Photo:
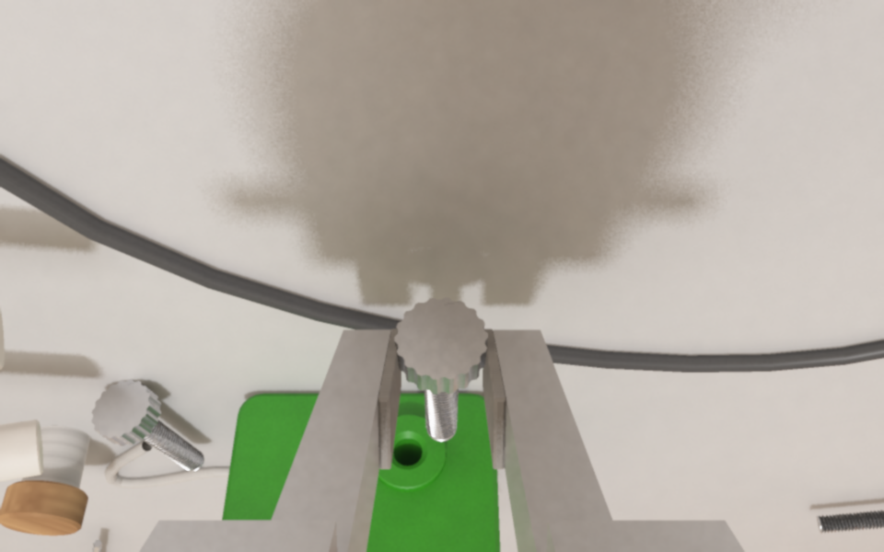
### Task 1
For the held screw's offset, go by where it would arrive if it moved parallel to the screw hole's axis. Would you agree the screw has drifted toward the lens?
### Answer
Yes
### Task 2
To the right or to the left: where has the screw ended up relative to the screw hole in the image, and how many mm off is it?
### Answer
To the right, 9.7 mm
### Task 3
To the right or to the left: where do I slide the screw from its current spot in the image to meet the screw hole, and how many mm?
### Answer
To the left, 9.7 mm
